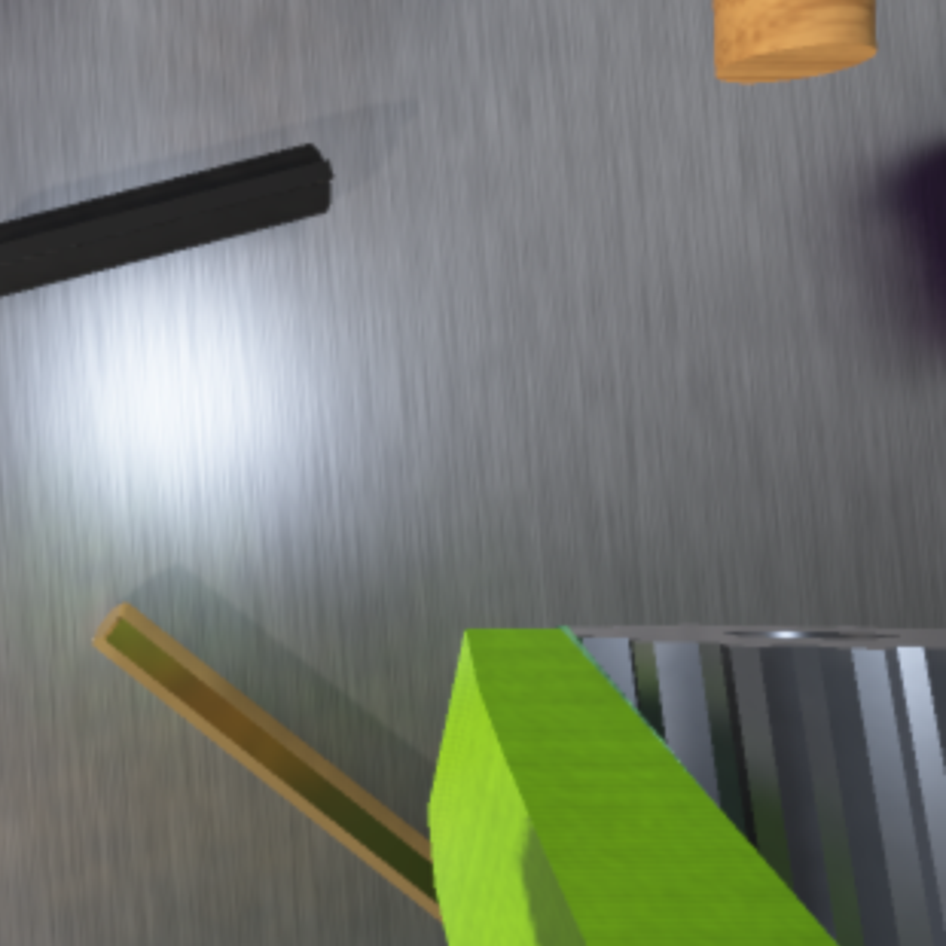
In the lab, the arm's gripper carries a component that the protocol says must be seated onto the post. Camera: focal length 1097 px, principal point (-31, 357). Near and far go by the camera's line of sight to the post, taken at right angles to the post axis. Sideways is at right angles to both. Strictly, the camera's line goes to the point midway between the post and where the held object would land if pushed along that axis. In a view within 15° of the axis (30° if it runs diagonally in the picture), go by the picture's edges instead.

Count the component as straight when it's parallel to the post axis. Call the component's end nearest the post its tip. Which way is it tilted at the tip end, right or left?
left
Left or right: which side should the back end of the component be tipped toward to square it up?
Left
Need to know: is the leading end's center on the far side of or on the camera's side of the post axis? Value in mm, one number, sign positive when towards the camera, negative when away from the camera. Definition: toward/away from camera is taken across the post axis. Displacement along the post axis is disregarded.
0.1
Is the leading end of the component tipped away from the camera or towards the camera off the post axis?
away
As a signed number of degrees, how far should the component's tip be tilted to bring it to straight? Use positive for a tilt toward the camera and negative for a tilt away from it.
+7°
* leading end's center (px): (808, 634)
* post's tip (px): (793, 64)
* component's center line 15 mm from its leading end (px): (846, 882)
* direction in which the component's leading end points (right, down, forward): [-0.01, -0.98, 0.20]
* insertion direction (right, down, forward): [0.00, -1.00, 0.04]
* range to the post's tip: 9.3 cm
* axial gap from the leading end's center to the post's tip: 37.6 mm
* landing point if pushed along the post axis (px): (790, 64)
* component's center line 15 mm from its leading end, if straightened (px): (815, 869)
